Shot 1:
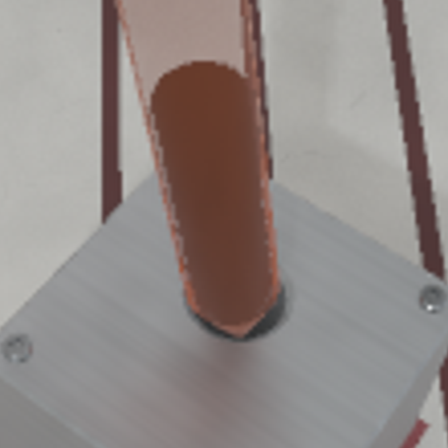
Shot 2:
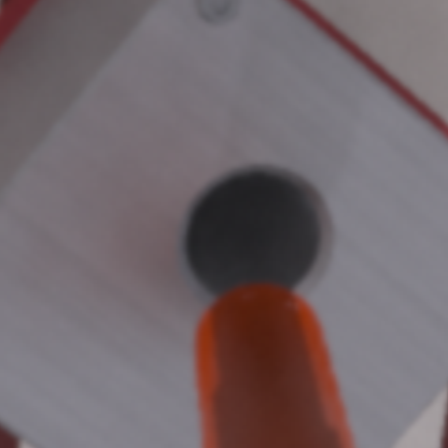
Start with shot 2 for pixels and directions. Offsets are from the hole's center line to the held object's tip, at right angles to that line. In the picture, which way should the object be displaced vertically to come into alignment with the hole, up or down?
Up
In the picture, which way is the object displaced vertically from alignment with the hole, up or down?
Down
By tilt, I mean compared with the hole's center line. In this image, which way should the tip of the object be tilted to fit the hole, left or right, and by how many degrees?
Left, 9 degrees
